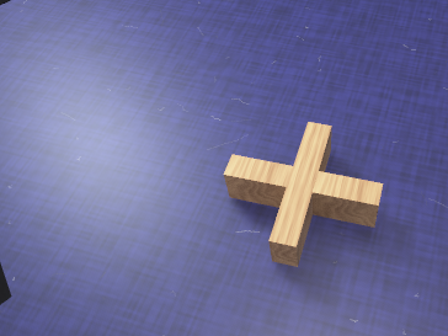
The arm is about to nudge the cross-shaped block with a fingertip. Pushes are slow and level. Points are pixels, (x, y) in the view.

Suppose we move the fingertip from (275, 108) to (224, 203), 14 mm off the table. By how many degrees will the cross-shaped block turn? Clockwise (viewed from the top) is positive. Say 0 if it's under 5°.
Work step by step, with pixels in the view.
In the view, it goes mostly down.
The center of mass is at (303, 190).
The push's line passes left of the center of mass.
Pushing down, left of the center of mass, turns it counterclockwise.
Answer: -36
